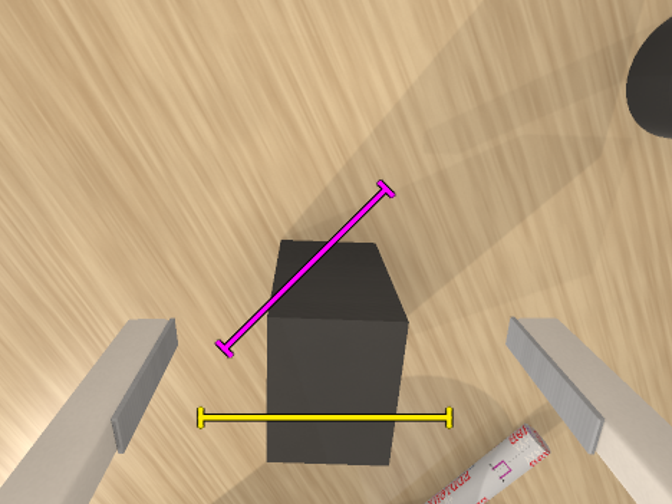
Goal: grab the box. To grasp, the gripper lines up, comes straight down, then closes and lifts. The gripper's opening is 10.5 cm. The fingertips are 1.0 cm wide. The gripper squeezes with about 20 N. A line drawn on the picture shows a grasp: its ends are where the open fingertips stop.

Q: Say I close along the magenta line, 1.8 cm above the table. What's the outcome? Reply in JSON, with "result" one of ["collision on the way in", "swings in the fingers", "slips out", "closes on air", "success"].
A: {"result": "slips out"}
